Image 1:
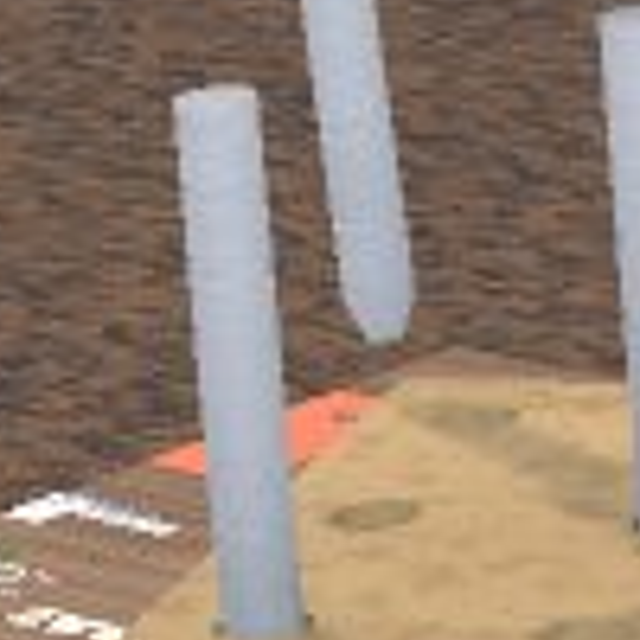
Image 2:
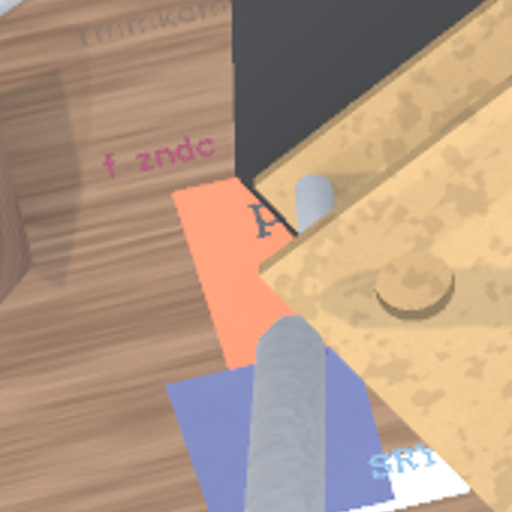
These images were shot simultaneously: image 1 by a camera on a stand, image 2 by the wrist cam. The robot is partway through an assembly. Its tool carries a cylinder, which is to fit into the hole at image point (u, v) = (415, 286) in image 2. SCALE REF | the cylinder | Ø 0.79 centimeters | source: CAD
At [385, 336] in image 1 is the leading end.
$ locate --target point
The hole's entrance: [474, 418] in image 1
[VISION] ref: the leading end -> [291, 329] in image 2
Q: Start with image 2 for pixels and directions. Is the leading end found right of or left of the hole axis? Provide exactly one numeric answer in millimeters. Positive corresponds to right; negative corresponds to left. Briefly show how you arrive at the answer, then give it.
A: Leading end at [291, 329], hole at [415, 286]
Gap along the axis ≈ 6.6 mm
Pushed straight in, it lands at [289, 301]
Its miss has a component of 126.6 px left
Scale that way ≈ 8.33 px/mm
Offset = 126.6 / 8.33 = 15.2 mm
Final answer: -15.2
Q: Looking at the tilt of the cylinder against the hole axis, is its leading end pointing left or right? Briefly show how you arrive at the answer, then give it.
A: Leading end at [291, 329]
30 mm back along its center line: [286, 487]
If it were straight, that would be at [304, 480]
The difference has a component of 18.8 px left
At about 10.03 px/mm, that's 18.8 / 10.03 = 1.9 mm
Its tail end leans asin(1.9 / 30) = 4° that way, so its leading end points right
Final answer: Right
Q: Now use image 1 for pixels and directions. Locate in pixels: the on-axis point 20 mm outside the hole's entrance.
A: [459, 238]
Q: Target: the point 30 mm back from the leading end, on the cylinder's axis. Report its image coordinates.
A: [347, 70]
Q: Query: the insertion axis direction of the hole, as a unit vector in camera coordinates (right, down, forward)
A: [0.08, 0.99, 0.10]
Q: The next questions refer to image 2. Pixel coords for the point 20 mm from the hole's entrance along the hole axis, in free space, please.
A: [434, 374]
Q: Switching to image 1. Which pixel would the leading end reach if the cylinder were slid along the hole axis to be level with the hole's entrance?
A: [390, 394]
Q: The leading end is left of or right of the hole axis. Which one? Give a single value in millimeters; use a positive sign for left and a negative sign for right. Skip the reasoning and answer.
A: 9.0
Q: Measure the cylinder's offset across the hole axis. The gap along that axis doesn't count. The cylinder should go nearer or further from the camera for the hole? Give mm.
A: Nearer, 12.3 mm.
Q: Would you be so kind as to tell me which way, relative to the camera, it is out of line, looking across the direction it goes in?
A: Away from the camera
